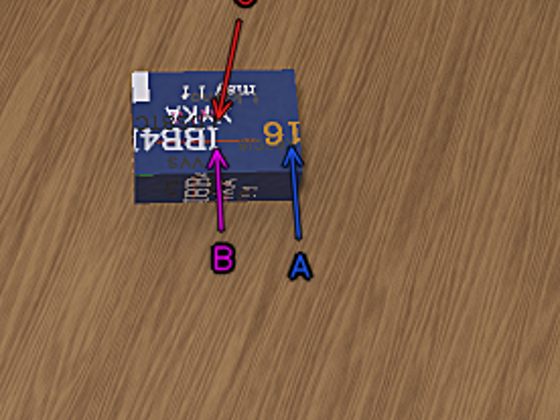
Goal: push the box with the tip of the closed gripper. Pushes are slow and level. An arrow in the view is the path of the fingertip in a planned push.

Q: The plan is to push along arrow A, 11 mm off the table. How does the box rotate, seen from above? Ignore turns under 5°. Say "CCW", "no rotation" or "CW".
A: CCW
